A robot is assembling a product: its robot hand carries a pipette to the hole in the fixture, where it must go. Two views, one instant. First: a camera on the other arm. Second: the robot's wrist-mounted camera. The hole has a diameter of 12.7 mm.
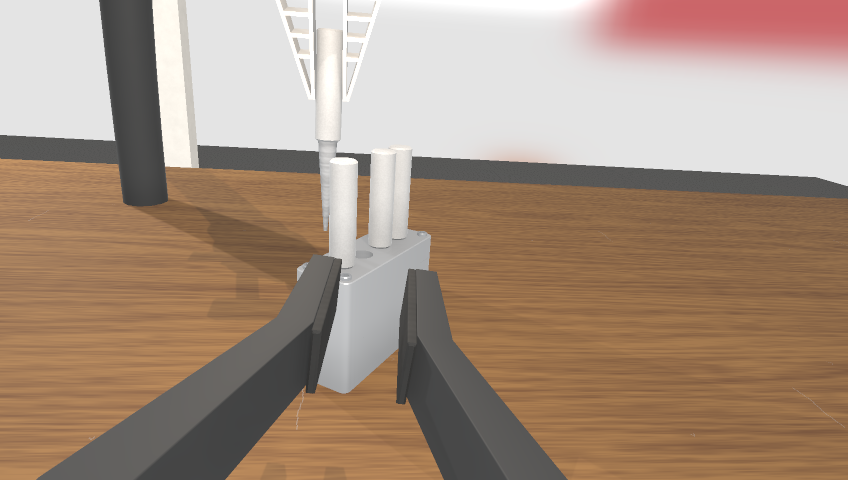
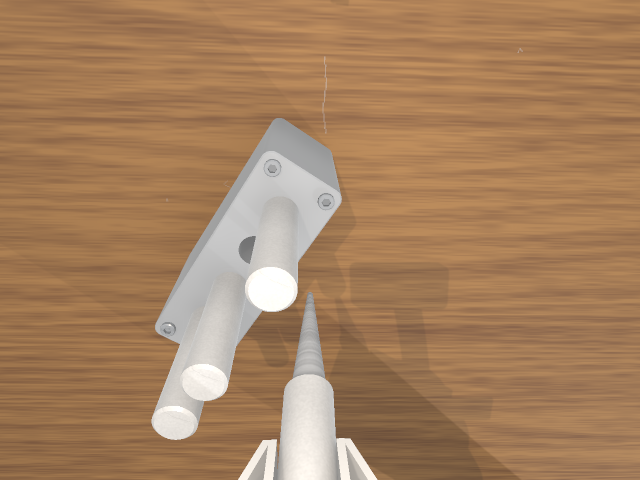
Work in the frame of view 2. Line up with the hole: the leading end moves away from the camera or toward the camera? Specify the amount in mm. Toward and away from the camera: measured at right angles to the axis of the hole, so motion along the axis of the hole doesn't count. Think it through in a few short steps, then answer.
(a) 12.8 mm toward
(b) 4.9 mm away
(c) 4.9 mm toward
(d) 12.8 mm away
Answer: View 2: leading end at [310, 294], hole at [254, 250]
View 1: leading end at [325, 230], hole at [362, 254]
Let g be the gap along the axis, d the offset away from view 2's camera, and s the offset to the right in view 2
s ≈ 23.2 mm
In view 2 it looks 12.4 mm out along the axis: 0.45 g + 0.88 d - 0.12 s = 12.4
In view 1 it looks 13.5 mm out along the axis: 0.93 g + 0.37 d + 0.03 s = 13.5
Solving: g = 8.7 mm, d = 12.8 mm
Answer: a
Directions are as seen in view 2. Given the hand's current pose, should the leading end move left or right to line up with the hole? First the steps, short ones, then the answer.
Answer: Leading end at [310, 294], hole at [254, 250]
Gap along the axis ≈ 8.6 mm
Pushed straight in, it lands at [309, 283]
Its miss has a component of 57.6 px right
Scale that way ≈ 2.49 px/mm
Offset = 57.6 / 2.49 = 23.1 mm
Answer: left
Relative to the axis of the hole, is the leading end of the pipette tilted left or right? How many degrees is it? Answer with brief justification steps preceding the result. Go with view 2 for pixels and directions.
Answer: Leading end at [310, 294]
50 mm back along its center line: [308, 383]
If it were straight, that would be at [312, 383]
The difference has a component of 3.5 px left
At about 3.36 px/mm, that's 3.5 / 3.36 = 1.0 mm
Its tail end leans asin(1.0 / 50) = 1° that way, so its leading end points right
Answer: 1 degree right
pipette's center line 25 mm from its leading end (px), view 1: [326, 189]
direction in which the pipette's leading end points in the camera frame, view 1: [-0.09, 0.94, 0.34]
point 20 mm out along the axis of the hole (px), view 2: [249, 275]
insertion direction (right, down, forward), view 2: [-0.03, -0.42, 0.91]
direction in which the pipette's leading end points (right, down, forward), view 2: [-0.01, -0.42, 0.91]
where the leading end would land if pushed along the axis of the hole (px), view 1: [325, 244]
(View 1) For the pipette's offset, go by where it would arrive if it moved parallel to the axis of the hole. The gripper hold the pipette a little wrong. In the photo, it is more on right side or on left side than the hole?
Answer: Left side
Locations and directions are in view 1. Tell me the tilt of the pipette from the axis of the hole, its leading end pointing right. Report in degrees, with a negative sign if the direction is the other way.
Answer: -1
